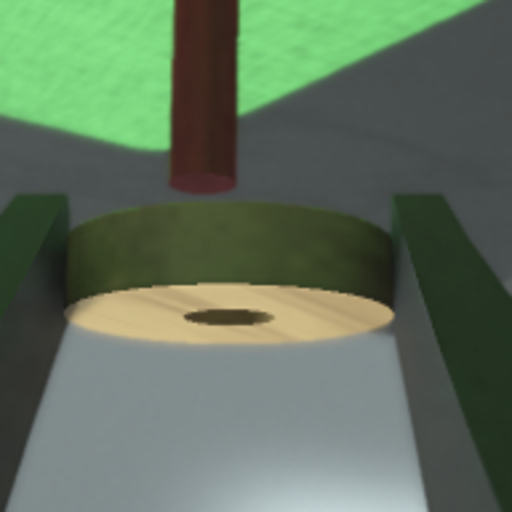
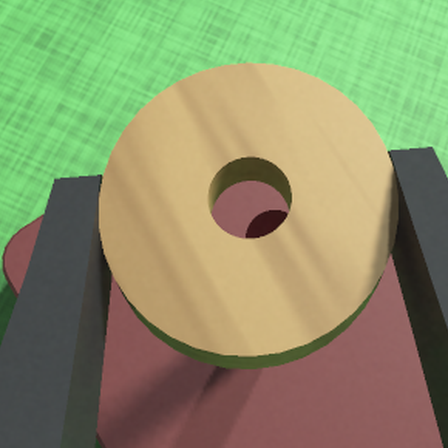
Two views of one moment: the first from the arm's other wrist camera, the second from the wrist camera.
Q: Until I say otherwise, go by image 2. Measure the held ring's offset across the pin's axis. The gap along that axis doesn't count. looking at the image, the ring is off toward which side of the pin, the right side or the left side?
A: the left side
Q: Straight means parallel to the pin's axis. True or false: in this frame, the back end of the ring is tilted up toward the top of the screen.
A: True
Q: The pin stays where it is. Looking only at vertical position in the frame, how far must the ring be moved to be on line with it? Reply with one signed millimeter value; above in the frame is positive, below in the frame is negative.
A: -0.9 mm
